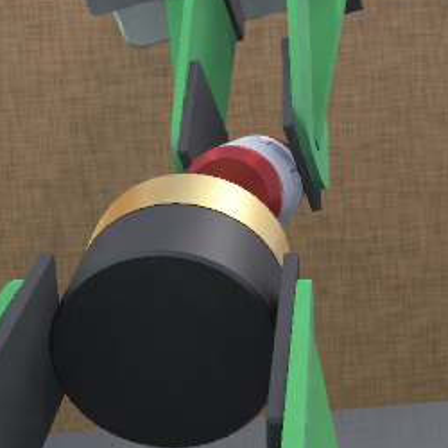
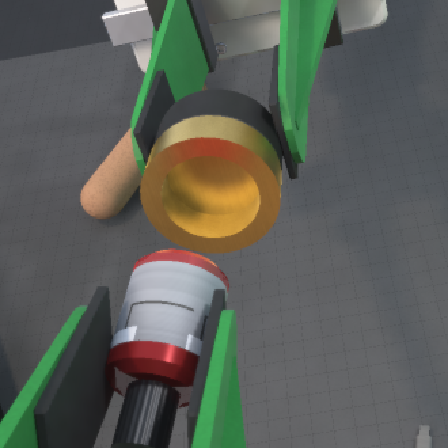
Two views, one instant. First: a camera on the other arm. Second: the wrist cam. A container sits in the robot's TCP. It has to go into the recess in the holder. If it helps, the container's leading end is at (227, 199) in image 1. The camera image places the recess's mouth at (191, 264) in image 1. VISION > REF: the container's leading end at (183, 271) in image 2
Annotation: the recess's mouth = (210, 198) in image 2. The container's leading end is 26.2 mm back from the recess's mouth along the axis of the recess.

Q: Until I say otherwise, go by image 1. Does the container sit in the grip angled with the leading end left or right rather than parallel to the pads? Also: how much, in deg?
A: Left, 6°
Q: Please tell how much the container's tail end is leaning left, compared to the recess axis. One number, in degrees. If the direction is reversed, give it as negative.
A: -14
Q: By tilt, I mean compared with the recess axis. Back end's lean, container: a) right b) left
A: a
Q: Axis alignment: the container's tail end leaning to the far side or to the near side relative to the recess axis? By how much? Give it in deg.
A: Far side, 13°
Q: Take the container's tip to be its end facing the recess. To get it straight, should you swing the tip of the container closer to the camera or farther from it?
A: farther
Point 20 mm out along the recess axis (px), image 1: (206, 211)
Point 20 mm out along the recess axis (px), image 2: (201, 248)
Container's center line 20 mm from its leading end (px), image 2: (162, 355)
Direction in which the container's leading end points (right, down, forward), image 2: [0.10, -0.78, 0.61]
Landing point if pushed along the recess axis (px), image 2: (198, 202)
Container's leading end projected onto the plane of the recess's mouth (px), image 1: (210, 267)
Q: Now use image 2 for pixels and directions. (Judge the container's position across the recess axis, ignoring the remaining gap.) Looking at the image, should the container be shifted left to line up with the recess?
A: No
